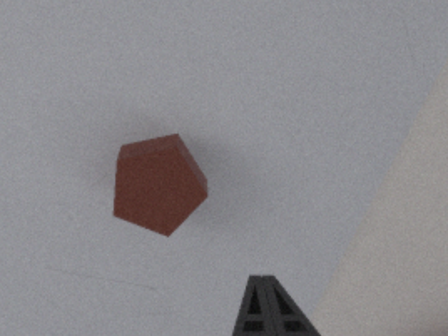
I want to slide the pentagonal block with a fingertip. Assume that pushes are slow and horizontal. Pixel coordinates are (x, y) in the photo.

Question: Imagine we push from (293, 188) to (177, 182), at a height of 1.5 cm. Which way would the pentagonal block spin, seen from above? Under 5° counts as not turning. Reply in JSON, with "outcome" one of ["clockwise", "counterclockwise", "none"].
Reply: {"outcome": "none"}
